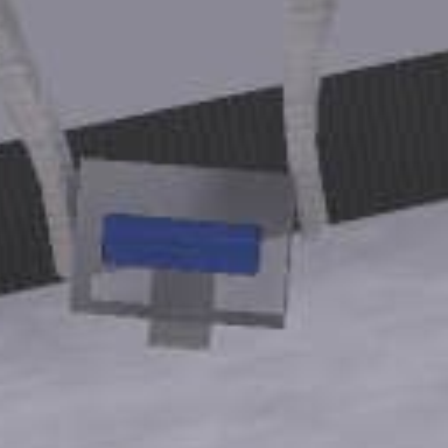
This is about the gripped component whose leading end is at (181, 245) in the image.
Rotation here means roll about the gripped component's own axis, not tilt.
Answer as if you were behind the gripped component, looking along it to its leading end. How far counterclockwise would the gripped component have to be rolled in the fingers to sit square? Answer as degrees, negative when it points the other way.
-14
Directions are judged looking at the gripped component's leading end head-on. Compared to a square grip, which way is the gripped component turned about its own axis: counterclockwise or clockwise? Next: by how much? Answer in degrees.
Clockwise, 14°
